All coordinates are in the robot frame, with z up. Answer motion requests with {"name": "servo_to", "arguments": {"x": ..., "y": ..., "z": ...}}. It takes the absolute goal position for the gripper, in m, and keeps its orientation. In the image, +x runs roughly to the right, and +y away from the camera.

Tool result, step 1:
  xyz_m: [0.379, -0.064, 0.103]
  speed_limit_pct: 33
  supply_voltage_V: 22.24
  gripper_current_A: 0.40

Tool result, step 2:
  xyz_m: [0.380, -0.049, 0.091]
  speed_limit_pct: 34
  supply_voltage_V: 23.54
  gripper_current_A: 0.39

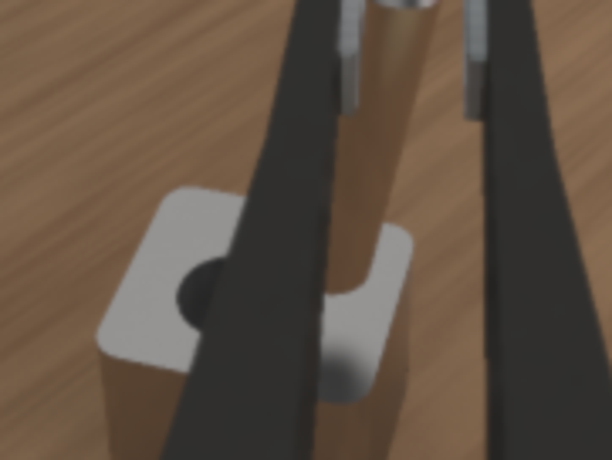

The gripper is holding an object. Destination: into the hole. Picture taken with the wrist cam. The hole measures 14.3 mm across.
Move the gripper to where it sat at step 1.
{"name": "servo_to", "arguments": {"x": 0.379, "y": -0.064, "z": 0.103}}
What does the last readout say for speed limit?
34%
